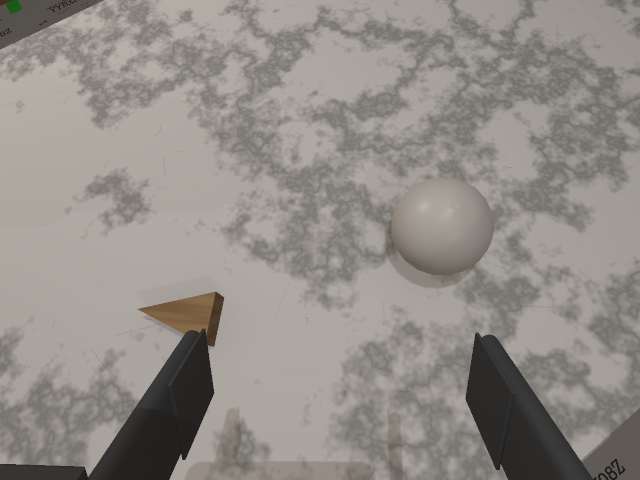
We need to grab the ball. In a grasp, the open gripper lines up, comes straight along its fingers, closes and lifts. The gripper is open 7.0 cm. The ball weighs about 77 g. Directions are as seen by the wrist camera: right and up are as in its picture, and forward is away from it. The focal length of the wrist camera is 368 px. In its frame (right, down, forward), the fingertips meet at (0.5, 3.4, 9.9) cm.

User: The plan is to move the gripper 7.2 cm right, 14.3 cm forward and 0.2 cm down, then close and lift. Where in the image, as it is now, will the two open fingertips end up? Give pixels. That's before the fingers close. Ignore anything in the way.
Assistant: (383, 293) and (490, 294)

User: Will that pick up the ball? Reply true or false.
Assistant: false
